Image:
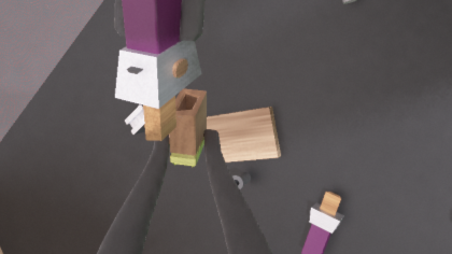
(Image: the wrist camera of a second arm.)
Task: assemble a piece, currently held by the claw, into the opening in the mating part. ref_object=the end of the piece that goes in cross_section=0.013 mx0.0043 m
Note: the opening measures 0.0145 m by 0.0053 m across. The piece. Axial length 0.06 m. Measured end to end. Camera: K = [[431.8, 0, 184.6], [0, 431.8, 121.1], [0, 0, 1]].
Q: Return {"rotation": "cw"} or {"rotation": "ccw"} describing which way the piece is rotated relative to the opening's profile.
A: {"rotation": "cw"}
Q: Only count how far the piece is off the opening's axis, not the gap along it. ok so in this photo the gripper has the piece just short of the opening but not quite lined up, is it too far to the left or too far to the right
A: too far to the left
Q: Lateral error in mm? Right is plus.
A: -9 mm
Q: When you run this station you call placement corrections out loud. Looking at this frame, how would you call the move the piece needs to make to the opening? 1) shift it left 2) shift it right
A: 2
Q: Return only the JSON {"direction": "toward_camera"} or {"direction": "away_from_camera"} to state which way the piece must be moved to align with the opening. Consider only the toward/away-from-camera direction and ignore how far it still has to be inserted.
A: {"direction": "away_from_camera"}
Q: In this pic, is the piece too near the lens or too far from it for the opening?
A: Too near
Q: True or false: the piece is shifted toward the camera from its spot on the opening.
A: True
